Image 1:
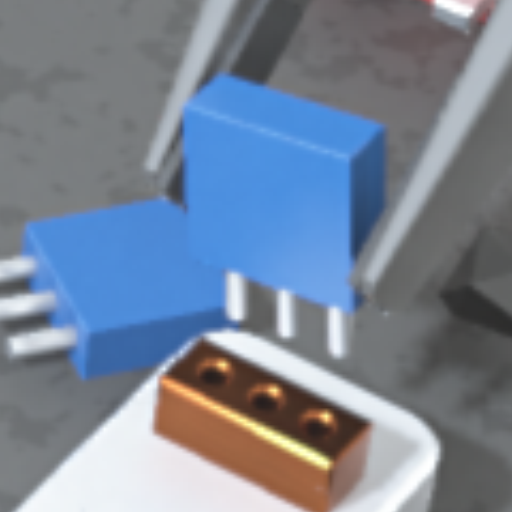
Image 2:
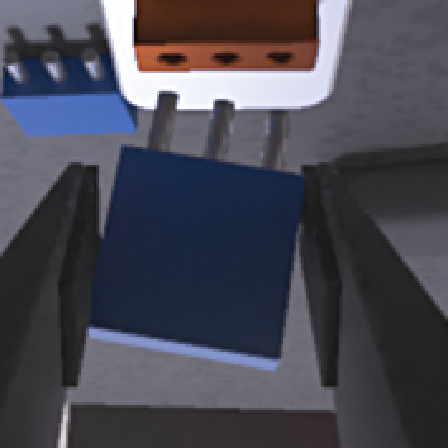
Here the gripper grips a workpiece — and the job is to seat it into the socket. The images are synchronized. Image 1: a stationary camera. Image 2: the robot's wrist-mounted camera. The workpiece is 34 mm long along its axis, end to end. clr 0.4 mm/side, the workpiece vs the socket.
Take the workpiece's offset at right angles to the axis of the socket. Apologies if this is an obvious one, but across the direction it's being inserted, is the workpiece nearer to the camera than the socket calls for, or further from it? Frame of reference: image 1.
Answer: further
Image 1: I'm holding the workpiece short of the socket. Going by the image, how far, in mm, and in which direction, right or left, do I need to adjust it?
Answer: 1.7 mm, left
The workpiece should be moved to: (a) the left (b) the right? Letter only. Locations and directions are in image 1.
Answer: a
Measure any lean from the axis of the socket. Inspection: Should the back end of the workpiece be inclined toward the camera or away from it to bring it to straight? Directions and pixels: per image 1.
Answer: The back end should be inclined 4° toward the camera.
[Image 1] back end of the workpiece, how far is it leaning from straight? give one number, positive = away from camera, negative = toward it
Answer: +4°
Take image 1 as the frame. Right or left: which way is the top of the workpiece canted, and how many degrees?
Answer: Left, 9 degrees
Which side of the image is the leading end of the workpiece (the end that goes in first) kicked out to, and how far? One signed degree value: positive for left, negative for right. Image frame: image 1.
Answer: -9°
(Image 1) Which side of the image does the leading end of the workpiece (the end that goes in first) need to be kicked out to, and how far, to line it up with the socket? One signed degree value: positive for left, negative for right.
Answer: 9°
